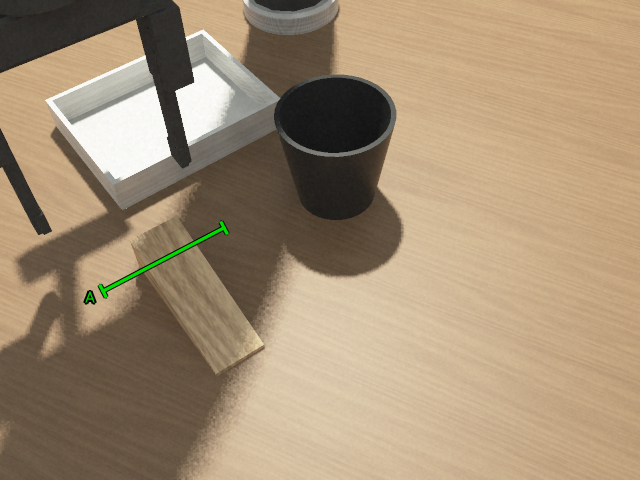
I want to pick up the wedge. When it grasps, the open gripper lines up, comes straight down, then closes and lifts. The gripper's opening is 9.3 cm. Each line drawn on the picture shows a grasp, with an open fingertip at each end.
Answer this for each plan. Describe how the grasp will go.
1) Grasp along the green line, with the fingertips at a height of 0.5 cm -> It's held firmly, and lifts cleanly.
